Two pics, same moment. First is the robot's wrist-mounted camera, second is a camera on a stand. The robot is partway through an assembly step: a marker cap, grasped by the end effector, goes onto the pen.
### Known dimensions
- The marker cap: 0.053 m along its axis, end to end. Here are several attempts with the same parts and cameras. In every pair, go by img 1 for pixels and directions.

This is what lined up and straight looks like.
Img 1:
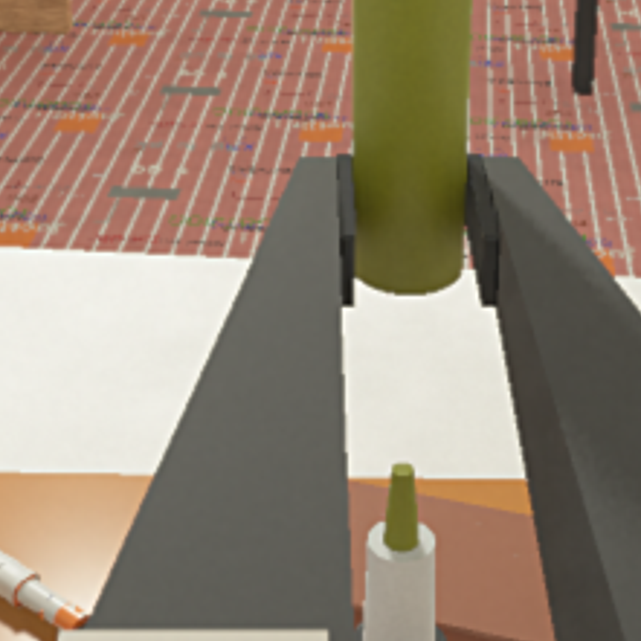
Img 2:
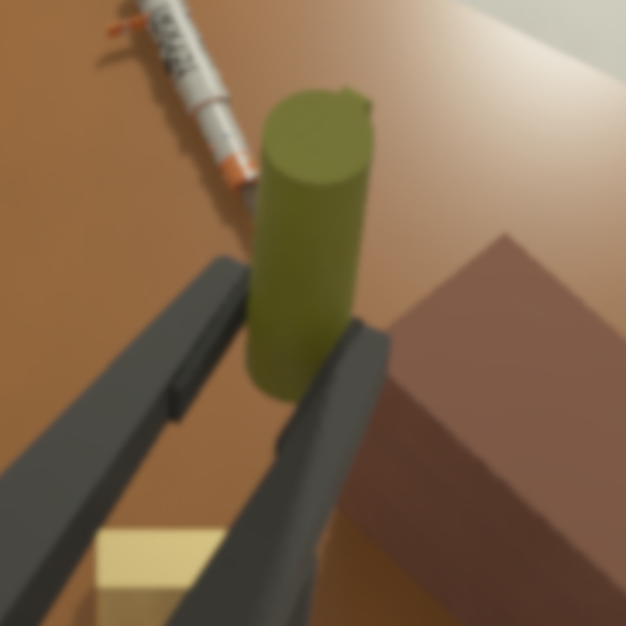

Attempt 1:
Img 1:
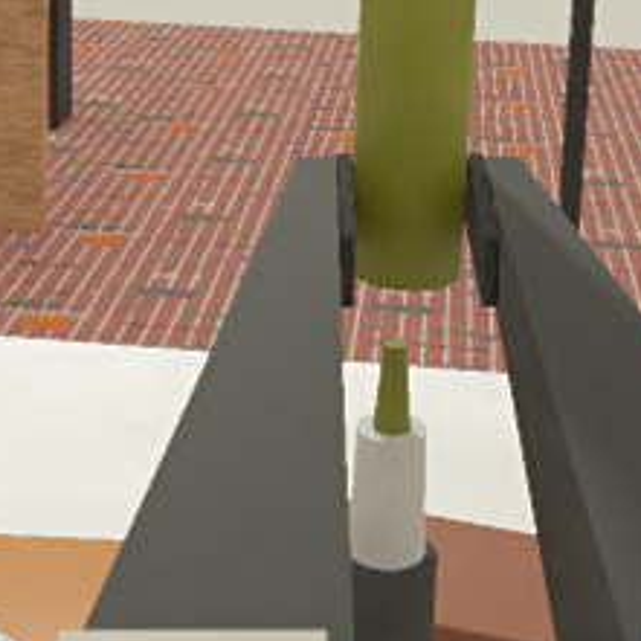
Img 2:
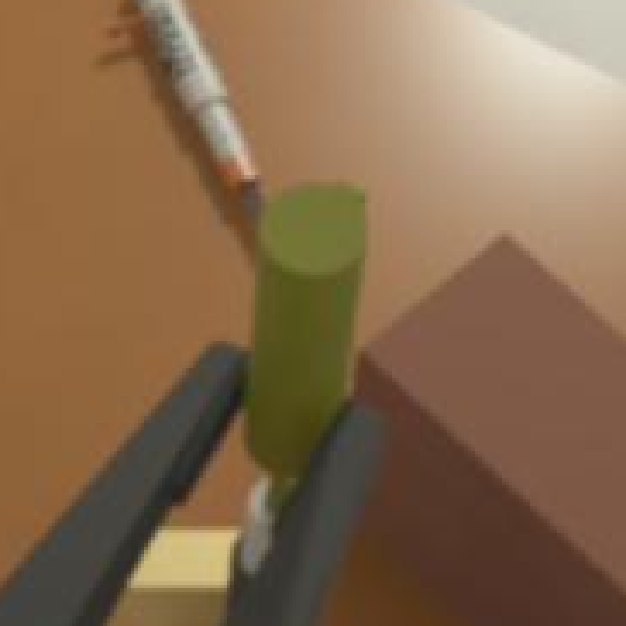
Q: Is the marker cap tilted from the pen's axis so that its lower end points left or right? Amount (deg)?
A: 0 deg

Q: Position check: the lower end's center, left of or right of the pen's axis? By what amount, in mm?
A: Right, 0.7 mm
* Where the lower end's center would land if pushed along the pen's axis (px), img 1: (401, 343)
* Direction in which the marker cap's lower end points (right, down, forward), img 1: [-0.04, 0.98, 0.18]

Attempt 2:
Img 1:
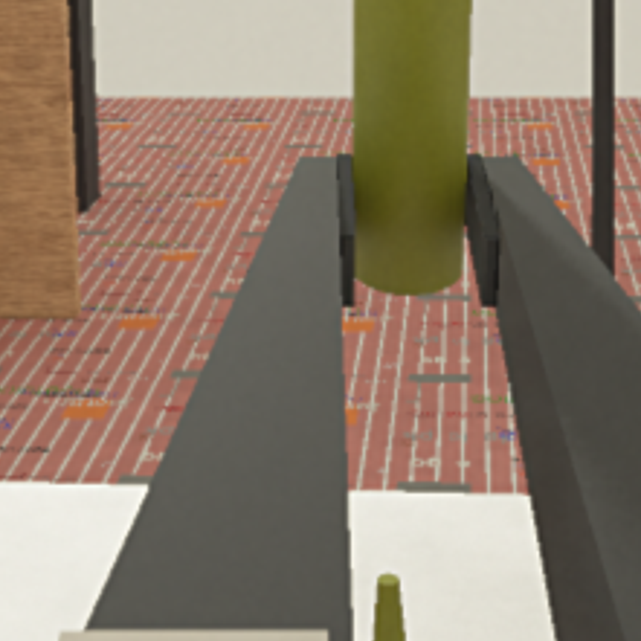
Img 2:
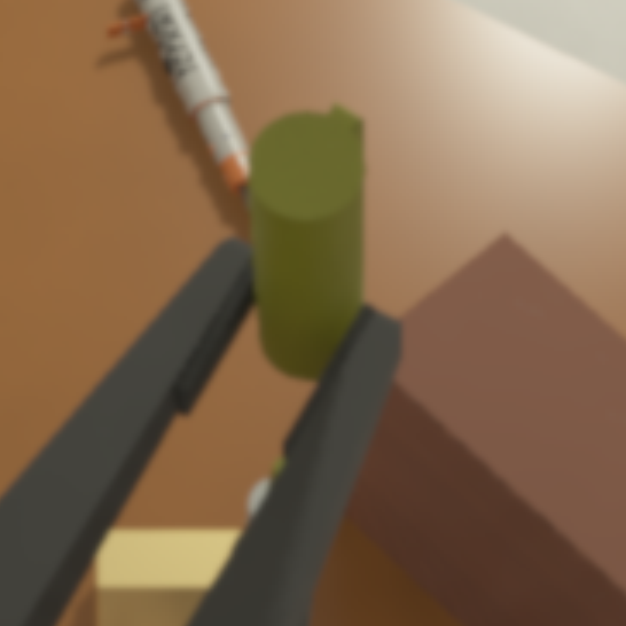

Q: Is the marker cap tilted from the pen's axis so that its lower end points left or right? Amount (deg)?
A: Left, 2 deg

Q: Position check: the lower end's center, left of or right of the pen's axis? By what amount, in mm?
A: Right, 3.0 mm
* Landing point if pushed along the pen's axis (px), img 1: (411, 588)
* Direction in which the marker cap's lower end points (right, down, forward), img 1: [0.00, 0.95, 0.32]
